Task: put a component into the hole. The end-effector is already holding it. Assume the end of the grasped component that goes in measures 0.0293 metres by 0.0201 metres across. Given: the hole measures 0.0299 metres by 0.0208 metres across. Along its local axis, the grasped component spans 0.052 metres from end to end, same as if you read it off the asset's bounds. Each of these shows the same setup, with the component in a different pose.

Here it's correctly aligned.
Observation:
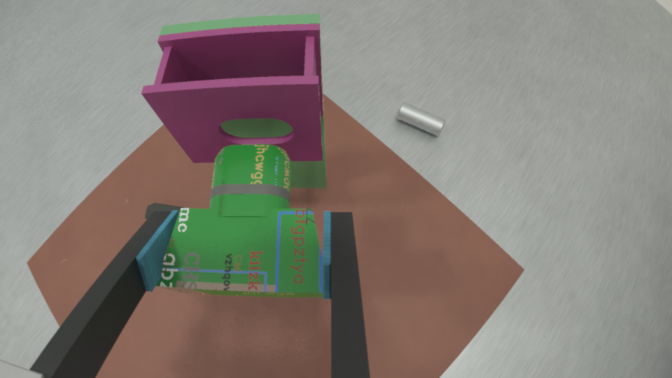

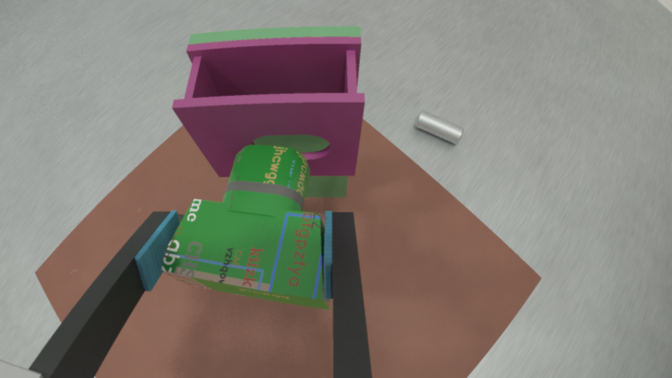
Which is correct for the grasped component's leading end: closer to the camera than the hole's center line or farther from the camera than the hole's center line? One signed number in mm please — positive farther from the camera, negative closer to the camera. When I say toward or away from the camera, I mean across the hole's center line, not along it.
+4

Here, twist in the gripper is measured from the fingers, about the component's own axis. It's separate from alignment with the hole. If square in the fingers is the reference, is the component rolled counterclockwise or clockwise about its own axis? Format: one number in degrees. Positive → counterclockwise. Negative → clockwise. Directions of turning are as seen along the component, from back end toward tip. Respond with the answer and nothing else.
+5

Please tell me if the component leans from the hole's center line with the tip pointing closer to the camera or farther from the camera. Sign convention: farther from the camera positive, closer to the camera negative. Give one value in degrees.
+3

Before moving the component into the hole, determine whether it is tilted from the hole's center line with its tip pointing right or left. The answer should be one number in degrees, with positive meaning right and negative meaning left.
+10

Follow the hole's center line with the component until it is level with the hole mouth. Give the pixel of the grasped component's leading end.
x=274, y=152

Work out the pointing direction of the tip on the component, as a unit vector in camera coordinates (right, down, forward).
[0.15, -0.89, 0.43]

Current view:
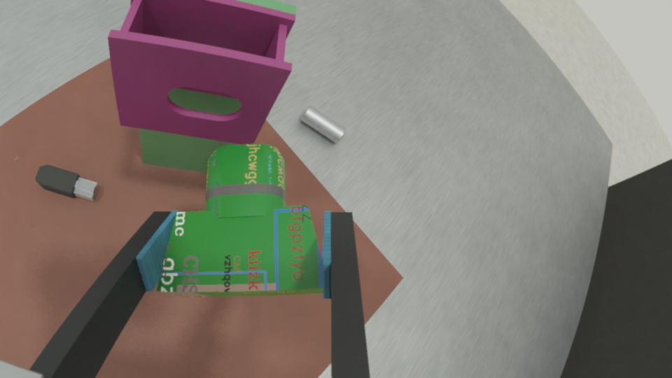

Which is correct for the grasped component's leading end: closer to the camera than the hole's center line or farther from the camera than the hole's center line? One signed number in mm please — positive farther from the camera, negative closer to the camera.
+6

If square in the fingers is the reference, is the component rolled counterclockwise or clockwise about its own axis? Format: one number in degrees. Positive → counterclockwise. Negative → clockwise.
0

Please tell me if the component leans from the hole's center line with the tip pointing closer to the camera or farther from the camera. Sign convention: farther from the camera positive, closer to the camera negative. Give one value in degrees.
0

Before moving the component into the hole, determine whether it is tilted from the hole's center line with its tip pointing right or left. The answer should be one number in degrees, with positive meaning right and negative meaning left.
-3

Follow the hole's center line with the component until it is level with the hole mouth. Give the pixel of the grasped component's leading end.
x=250, y=118

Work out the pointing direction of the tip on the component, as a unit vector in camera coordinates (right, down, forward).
[-0.07, -0.94, 0.34]

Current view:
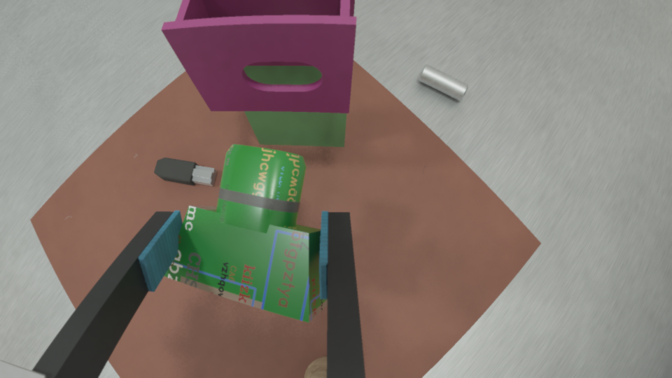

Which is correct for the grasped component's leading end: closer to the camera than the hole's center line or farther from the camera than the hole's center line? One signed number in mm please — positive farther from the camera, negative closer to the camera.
+6

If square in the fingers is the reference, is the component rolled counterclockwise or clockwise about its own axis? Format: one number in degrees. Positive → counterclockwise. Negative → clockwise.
+14

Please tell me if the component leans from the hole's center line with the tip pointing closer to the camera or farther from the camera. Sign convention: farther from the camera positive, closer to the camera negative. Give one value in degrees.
-16

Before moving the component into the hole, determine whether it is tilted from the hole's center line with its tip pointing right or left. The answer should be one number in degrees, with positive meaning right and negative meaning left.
+5

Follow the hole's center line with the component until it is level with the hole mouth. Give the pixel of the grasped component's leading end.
x=275, y=85

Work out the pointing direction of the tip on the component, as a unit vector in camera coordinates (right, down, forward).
[0.18, -0.98, 0.01]

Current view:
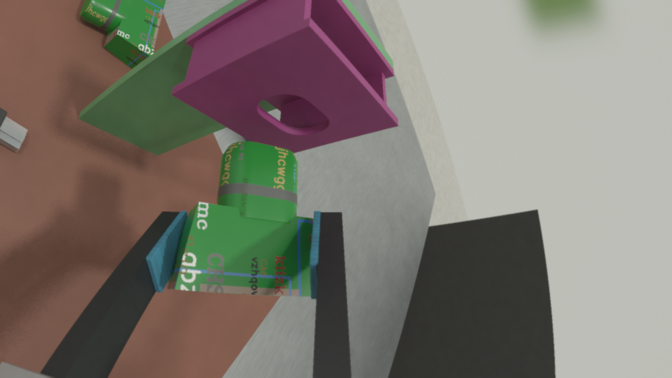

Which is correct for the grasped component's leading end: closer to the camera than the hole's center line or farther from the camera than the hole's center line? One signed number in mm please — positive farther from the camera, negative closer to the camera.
+10

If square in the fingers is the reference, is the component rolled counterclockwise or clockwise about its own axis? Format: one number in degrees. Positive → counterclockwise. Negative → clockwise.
-31

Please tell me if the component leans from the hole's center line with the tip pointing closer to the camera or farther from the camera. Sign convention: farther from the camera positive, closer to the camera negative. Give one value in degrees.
-3

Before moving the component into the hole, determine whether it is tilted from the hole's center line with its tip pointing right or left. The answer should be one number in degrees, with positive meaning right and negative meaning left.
-1

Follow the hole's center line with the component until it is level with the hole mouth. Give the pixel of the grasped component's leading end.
x=263, y=126

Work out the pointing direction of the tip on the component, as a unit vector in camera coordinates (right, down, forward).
[0.00, -0.96, 0.29]
